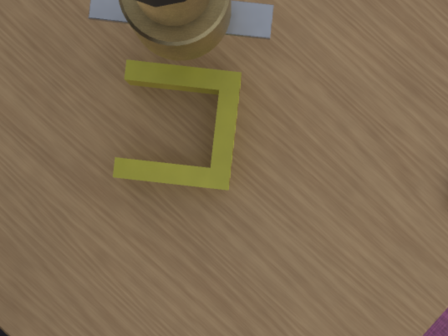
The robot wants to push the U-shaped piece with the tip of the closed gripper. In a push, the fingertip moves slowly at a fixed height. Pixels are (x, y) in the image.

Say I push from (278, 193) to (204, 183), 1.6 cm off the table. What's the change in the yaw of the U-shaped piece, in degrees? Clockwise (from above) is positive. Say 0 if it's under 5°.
20
